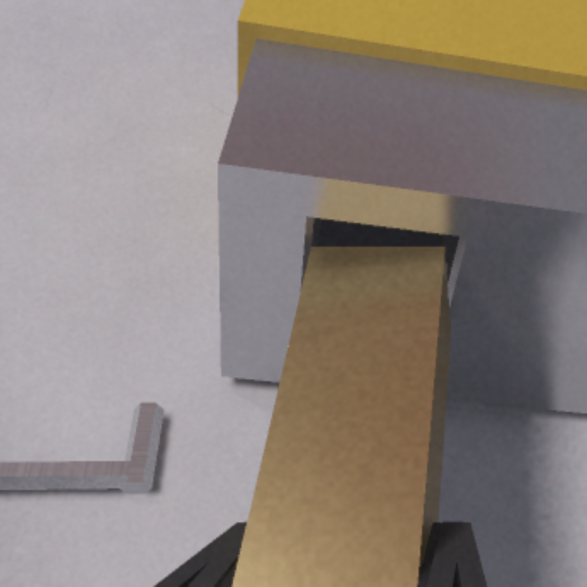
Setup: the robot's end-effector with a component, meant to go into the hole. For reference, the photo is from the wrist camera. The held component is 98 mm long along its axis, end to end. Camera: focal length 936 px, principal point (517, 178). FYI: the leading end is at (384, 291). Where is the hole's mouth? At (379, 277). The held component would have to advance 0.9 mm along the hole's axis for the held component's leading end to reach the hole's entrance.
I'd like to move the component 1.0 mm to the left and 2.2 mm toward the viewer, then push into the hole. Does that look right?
Not yet. Tilt the component's back end 3° away from the viewer, pivoting on its leading end. Roll it 12° clockwise, as seen from its back end. Then make that move, and push it straight in.
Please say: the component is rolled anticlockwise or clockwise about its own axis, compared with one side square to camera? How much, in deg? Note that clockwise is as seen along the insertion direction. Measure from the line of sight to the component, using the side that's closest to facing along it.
11° anticlockwise
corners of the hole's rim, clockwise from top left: (313, 221), (459, 240), (438, 326), (305, 311)
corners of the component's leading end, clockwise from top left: (311, 246), (445, 246), (451, 333), (328, 333)
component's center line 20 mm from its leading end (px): (368, 400)
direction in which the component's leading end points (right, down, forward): [0.00, -0.66, 0.75]
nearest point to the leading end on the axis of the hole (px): (379, 282)
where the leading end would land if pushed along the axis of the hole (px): (384, 287)
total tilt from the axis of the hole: 4°
